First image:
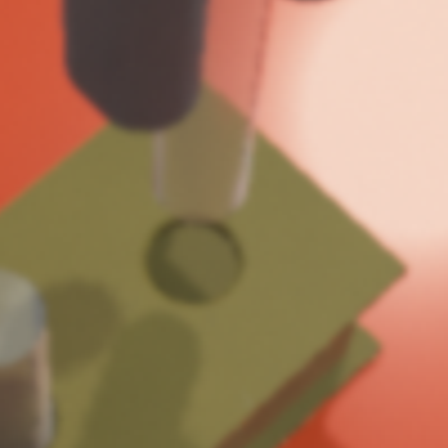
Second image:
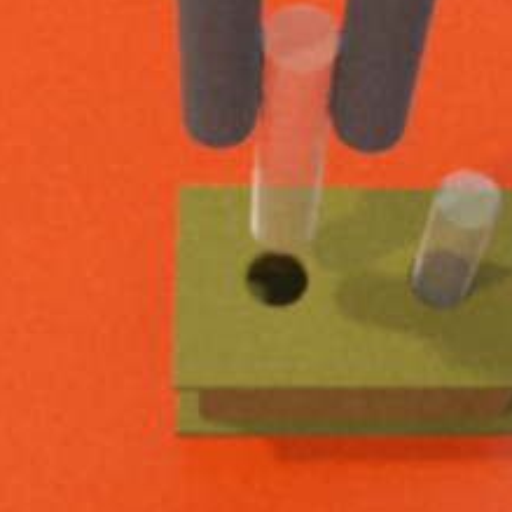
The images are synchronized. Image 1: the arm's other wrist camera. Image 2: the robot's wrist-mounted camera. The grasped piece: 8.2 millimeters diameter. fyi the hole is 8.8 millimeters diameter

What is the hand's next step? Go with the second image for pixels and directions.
It's lined up and straight, so slide it straight in.
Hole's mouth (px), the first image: [192, 259]
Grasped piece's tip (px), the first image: [199, 186]
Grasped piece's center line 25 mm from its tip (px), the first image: [213, 40]
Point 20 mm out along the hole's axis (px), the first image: [201, 162]
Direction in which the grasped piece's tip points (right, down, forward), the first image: [-0.07, 0.49, 0.87]
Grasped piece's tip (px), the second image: [282, 227]
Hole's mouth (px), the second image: [278, 276]
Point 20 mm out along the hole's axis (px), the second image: [284, 211]
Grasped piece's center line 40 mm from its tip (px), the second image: [299, 56]
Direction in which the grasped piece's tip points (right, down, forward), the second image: [-0.07, 0.49, 0.87]
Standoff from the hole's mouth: 15.4 mm
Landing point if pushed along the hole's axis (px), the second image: [278, 276]
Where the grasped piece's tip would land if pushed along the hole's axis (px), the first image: [192, 259]
